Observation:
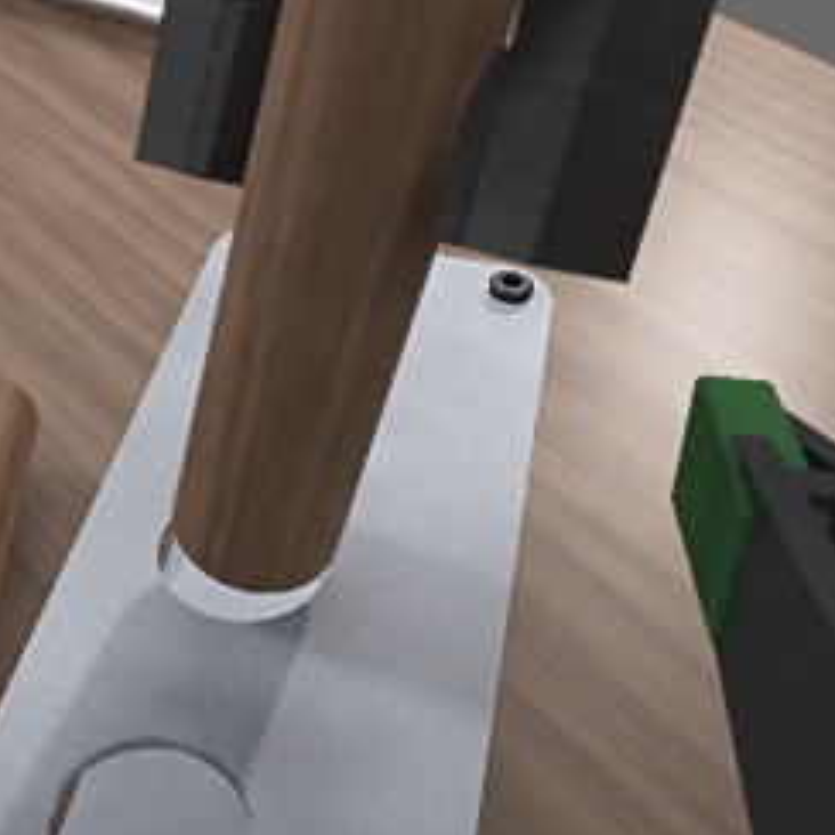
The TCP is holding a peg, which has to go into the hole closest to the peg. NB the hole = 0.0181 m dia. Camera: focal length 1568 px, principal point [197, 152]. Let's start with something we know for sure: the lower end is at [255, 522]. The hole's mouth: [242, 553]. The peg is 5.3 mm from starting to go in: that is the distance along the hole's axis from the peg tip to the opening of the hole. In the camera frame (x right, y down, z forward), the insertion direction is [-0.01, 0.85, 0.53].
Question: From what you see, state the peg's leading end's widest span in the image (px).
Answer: 170 px
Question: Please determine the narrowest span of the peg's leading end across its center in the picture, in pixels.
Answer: 133 px
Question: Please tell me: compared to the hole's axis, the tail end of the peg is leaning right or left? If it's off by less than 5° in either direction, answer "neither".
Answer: right
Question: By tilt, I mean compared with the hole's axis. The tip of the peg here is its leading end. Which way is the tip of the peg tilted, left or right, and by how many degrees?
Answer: Left, 9 degrees
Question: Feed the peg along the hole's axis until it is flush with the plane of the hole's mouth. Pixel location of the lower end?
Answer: [254, 558]
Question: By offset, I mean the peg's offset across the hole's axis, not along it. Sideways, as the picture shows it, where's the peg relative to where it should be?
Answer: Too far right
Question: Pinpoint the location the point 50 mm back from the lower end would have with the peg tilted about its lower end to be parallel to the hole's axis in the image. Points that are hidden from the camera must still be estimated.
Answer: [270, 107]
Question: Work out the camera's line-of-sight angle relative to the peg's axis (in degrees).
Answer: 39°
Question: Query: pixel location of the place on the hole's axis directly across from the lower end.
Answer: [243, 518]
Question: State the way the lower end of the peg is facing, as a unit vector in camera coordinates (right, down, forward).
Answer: [-0.15, 0.77, 0.62]
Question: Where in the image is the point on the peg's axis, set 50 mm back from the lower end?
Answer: [358, 149]
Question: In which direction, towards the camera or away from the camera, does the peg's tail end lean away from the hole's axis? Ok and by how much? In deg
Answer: towards, 6°
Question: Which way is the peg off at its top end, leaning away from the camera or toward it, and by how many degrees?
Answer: Toward the camera, 6°
